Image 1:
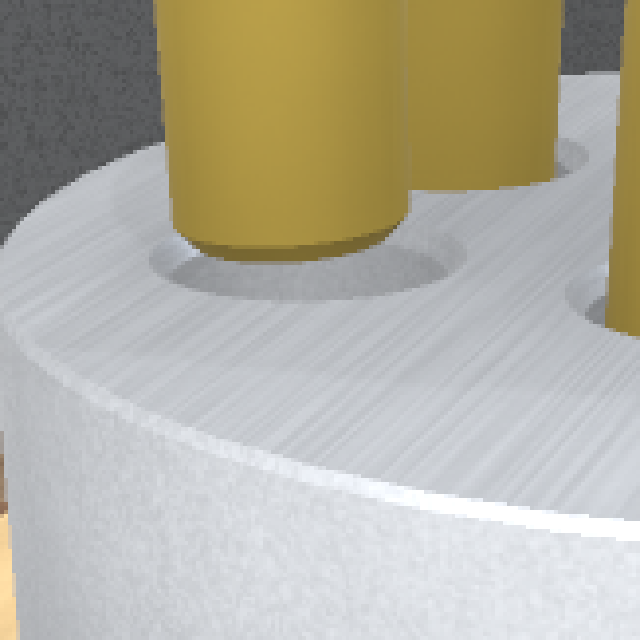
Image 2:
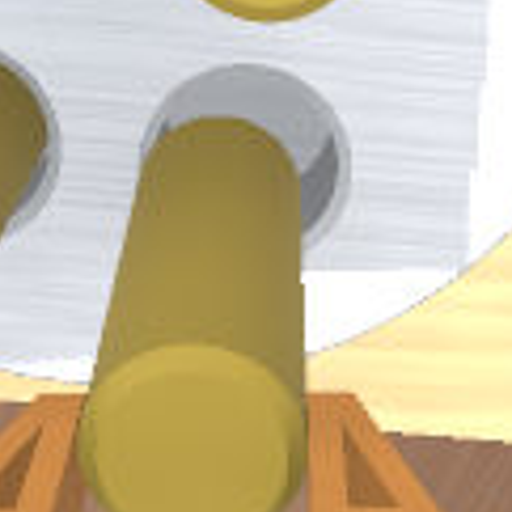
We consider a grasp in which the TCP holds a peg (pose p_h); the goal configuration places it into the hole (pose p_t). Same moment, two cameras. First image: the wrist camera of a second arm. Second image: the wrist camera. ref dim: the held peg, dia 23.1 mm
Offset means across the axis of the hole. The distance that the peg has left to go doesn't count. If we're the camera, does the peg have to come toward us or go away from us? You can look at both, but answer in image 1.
toward us
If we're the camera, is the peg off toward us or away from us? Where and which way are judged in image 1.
away from us
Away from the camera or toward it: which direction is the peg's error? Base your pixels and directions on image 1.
Away from the camera.
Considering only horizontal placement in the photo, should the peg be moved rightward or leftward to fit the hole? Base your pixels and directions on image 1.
It should be moved rightward.
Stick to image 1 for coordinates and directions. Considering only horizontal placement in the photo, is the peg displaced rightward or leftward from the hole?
It's displaced leftward.
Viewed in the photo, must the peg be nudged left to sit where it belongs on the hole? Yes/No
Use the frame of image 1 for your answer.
No
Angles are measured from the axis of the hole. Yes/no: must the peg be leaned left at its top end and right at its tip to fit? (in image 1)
no
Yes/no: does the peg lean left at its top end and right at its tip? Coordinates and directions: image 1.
yes
